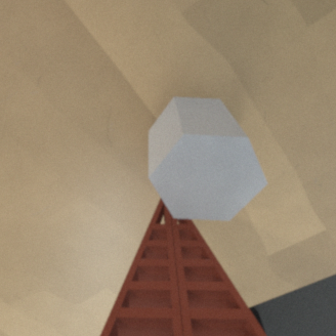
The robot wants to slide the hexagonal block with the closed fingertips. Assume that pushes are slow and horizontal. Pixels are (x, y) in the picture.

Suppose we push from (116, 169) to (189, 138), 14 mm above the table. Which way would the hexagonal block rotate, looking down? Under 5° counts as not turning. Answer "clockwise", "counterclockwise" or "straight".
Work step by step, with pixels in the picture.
In the picture, it goes mostly right.
The center of mass is at (199, 153). Projected to the push's height, it's at (197, 148).
The push's line passes above the center of mass.
Pushing right, above the center of mass, turns it clockwise.
Answer: clockwise
